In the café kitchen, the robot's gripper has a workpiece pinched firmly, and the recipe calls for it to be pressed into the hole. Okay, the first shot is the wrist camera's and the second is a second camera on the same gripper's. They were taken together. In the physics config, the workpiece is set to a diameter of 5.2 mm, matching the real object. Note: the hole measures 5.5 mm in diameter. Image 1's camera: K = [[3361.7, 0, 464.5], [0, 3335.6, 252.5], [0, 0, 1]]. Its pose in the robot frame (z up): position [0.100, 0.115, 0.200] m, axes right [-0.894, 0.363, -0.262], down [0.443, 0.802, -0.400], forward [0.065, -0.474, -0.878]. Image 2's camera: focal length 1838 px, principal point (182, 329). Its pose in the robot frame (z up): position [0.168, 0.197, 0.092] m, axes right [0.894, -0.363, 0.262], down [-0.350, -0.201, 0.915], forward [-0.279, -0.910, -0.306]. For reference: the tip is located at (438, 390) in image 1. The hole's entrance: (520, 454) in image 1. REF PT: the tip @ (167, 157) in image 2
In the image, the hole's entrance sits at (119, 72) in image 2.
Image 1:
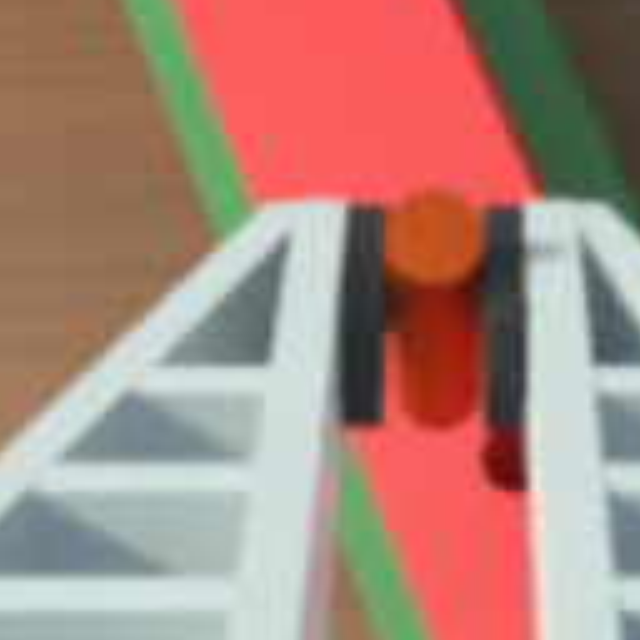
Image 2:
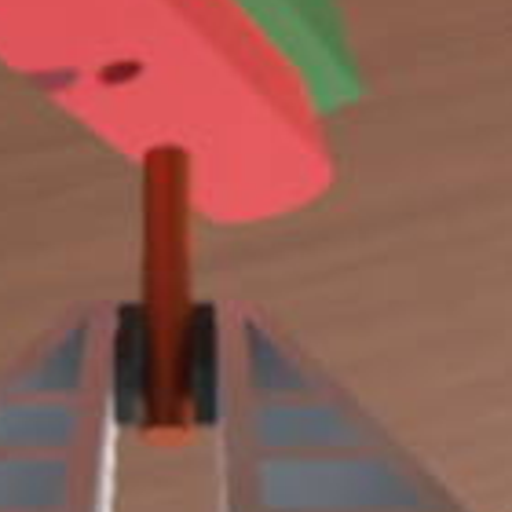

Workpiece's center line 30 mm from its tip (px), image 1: (434, 248)
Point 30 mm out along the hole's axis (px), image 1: (388, 270)
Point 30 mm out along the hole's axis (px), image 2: (192, 327)
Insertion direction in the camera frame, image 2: [-0.26, -0.92, 0.31]
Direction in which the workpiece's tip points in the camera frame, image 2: [0.00, -0.90, 0.44]
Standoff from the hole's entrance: 10.7 mm
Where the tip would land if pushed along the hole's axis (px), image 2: (141, 69)
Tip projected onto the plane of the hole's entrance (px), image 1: (483, 450)
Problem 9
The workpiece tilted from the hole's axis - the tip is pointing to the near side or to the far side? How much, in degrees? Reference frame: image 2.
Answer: Far side, 9 degrees
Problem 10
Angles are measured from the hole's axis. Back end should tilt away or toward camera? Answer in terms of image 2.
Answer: away
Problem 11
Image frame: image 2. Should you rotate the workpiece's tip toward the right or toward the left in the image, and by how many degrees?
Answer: Toward the left, 14°
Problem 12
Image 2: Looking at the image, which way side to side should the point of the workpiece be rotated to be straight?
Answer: Left
